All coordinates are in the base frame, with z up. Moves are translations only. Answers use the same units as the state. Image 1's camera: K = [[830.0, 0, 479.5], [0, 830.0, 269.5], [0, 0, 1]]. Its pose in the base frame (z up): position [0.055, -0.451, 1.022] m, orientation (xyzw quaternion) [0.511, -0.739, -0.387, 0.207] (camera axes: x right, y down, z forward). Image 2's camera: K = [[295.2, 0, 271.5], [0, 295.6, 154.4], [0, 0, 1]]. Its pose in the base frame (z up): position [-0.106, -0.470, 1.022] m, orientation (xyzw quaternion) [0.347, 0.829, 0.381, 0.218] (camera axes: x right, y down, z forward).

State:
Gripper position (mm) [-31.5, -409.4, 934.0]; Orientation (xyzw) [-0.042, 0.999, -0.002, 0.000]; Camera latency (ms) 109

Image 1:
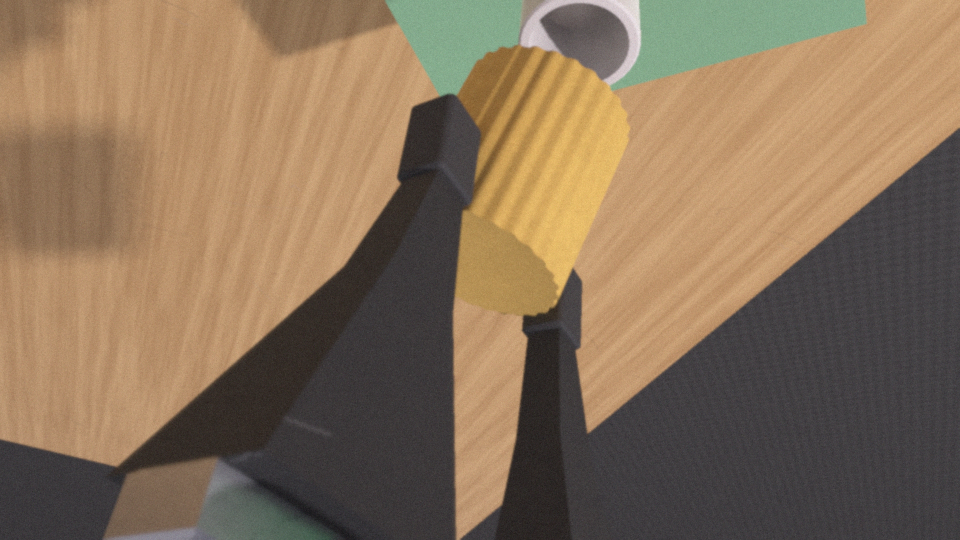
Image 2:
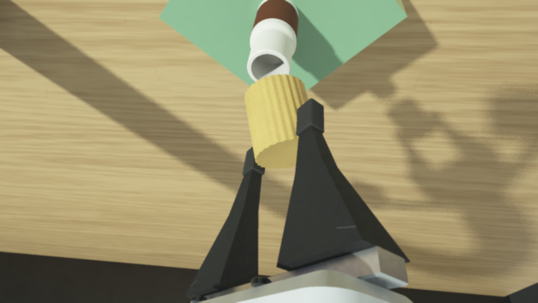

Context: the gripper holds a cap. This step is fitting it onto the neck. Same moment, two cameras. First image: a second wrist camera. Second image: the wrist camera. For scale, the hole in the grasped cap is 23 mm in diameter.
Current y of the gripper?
-409.4
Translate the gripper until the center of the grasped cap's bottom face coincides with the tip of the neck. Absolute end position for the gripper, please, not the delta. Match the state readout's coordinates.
[-30.9, -414.9, 919.5]
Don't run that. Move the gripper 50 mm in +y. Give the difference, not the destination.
[0.0, 50.0, 0.0]
